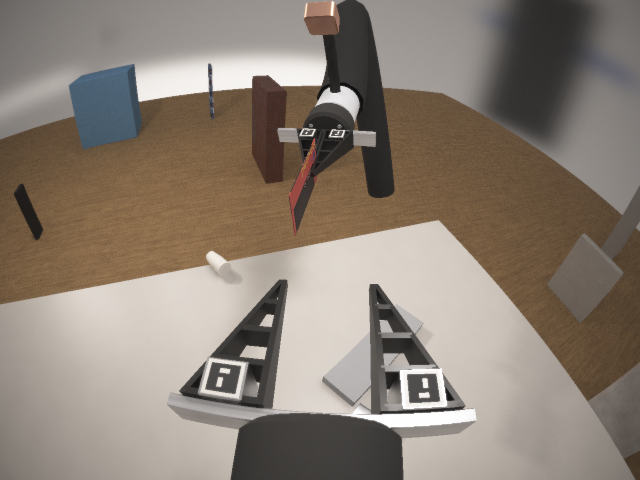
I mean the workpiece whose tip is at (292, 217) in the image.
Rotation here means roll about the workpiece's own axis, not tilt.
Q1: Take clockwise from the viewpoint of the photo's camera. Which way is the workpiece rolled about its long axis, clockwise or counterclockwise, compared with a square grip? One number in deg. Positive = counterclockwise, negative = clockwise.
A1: -4.3
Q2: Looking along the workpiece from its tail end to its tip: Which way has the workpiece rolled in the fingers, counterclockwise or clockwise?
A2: counterclockwise
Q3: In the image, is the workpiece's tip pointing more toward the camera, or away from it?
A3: toward
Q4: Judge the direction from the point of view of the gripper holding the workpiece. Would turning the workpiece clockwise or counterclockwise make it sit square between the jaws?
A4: clockwise
